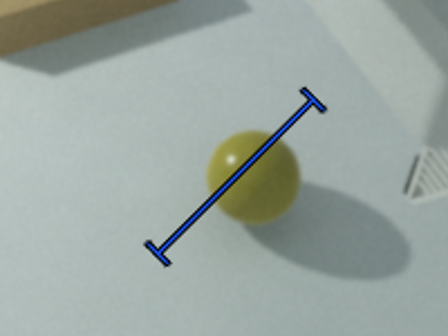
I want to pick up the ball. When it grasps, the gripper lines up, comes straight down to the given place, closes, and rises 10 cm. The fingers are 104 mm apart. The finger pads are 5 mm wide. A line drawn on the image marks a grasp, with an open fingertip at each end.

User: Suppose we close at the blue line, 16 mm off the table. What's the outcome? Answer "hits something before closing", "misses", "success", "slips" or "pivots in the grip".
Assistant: success
